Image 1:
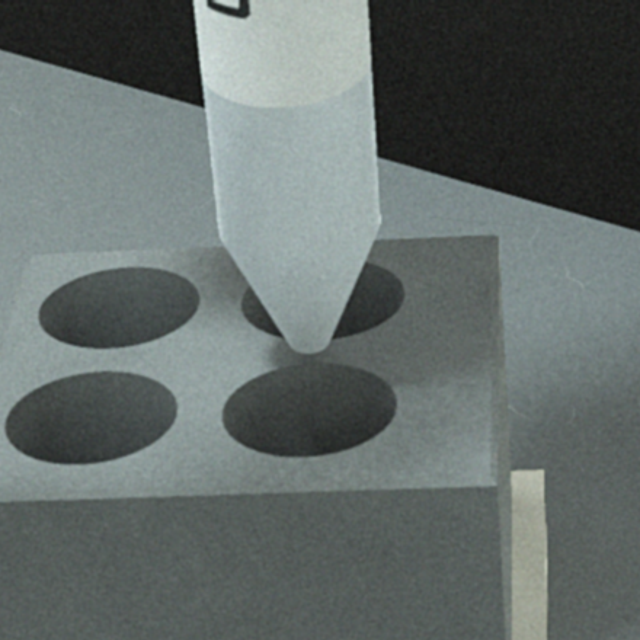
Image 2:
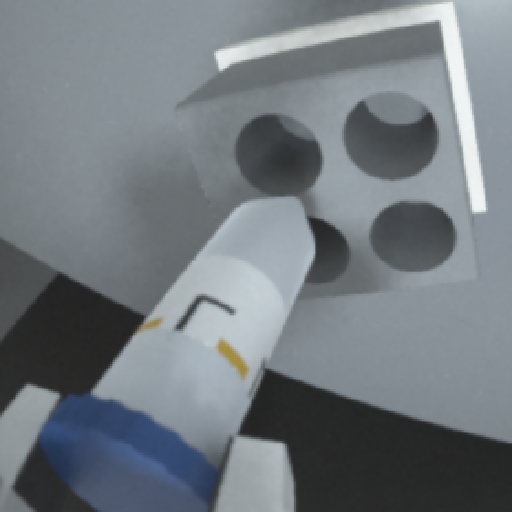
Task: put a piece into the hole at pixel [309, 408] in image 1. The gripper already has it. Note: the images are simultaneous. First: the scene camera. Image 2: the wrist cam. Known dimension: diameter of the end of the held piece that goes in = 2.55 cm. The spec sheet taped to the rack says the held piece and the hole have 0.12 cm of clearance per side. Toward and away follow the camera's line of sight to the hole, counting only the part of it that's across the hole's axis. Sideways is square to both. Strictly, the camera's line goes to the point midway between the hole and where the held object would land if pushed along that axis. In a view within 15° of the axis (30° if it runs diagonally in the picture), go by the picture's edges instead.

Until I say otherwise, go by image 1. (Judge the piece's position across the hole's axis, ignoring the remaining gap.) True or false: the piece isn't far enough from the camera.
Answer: False
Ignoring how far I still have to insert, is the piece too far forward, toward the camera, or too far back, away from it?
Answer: It's too far back.
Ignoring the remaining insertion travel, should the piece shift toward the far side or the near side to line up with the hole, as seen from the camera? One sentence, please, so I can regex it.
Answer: It should shift toward the near side.
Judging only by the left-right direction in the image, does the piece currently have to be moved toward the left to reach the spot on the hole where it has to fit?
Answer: Yes
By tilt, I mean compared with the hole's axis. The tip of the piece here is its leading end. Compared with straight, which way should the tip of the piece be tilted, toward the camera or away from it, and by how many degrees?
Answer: Toward the camera, 4.9°
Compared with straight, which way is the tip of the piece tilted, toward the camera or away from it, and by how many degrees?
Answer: Away from the camera, 4.9°
